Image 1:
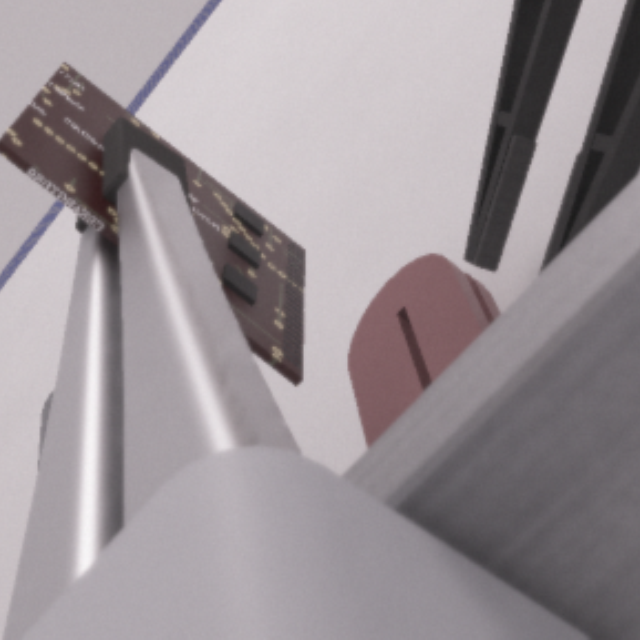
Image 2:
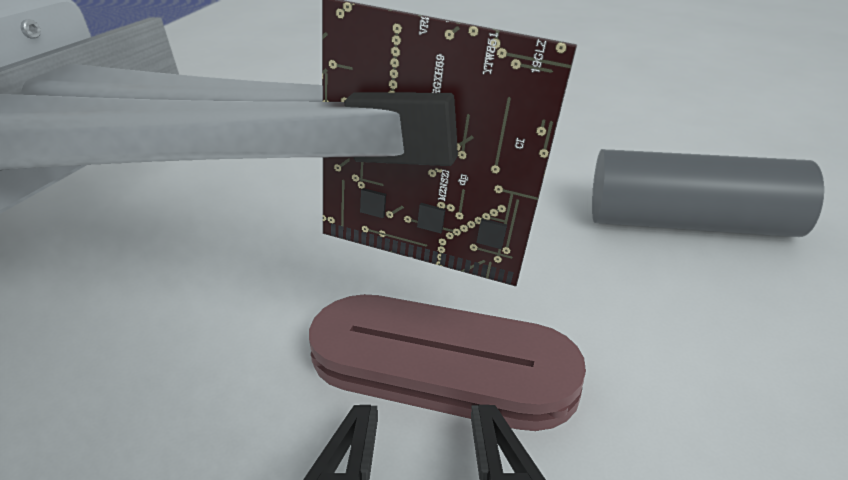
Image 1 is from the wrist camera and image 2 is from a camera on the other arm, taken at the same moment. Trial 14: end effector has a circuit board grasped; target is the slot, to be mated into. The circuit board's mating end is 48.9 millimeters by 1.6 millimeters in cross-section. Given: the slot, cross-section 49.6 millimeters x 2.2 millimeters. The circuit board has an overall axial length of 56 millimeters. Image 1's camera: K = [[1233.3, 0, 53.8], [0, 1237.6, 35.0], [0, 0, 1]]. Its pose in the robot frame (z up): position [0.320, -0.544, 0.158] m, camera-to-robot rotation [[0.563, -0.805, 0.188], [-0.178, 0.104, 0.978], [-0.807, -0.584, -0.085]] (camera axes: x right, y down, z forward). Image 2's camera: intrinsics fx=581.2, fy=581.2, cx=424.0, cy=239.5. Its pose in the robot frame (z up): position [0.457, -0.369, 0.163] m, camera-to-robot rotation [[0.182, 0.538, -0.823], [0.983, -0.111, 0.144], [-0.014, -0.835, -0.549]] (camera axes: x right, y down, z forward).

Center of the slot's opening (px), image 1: (425, 381)
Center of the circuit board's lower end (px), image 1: (302, 311)
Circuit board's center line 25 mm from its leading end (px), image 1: (180, 215)
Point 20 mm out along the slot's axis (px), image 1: (332, 314)
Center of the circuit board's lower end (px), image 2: (417, 258)
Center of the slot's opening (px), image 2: (438, 345)
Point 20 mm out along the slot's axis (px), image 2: (438, 284)
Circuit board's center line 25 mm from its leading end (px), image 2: (427, 165)
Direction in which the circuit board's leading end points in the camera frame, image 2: [-0.10, 0.81, 0.58]
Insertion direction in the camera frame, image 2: [0.01, 0.84, 0.55]
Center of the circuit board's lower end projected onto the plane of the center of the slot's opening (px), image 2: (419, 339)
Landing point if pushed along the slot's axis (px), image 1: (429, 402)
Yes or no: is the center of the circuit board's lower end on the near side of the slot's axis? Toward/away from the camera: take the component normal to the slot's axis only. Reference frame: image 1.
Yes
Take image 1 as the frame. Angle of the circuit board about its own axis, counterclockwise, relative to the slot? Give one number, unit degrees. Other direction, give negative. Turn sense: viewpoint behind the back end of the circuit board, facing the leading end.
-0.8
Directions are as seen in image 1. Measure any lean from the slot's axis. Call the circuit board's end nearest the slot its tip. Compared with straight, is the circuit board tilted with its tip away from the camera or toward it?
It's tilted with its tip toward the camera.
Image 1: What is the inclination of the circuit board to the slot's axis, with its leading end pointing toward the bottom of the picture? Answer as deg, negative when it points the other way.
2.4
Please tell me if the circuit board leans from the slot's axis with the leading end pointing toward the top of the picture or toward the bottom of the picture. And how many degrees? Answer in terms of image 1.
Down, 2.4°
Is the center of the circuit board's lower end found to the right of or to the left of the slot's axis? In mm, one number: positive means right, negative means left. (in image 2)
-5
